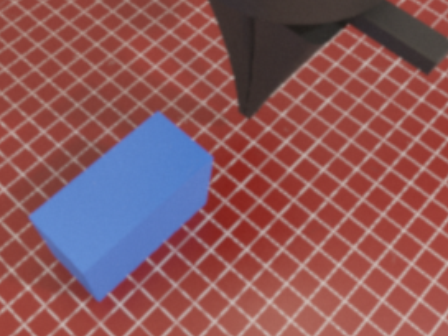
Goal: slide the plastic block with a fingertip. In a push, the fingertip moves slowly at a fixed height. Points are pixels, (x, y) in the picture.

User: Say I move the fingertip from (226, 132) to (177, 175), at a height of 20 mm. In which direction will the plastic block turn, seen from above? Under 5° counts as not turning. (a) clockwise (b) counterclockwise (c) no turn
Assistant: c
